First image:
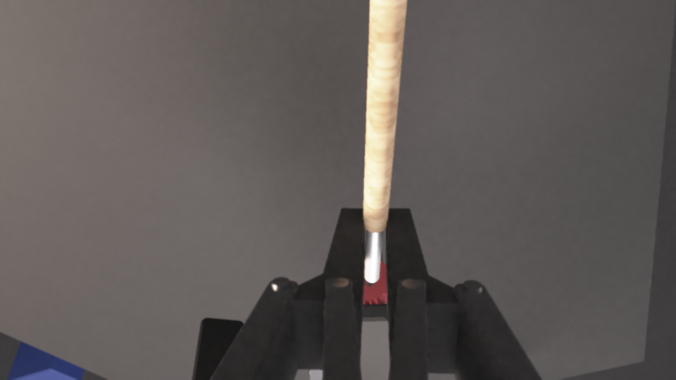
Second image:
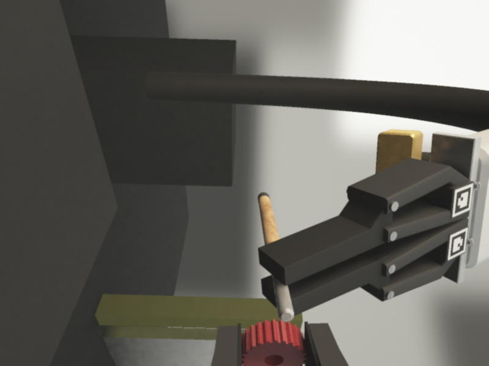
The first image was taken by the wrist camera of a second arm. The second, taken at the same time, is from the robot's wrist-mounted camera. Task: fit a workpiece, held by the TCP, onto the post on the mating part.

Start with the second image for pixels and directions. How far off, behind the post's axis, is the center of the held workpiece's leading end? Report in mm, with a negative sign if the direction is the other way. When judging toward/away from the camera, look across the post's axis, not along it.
-1

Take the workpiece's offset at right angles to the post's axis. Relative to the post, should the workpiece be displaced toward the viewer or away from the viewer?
Away from the viewer

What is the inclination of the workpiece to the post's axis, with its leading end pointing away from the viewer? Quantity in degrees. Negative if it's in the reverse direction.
-16
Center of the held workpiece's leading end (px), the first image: [369, 279]
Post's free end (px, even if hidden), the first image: [371, 277]
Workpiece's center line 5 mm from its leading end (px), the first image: [372, 285]
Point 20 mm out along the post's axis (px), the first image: [370, 303]
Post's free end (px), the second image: [286, 316]
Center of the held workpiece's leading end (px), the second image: [271, 339]
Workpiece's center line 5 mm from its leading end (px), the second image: [273, 353]
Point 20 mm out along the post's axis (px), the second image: [294, 358]
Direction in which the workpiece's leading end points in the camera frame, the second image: [-0.02, -0.54, 0.84]
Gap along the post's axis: 12 mm
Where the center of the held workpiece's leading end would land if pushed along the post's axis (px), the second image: [269, 316]
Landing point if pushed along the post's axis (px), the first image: [370, 264]
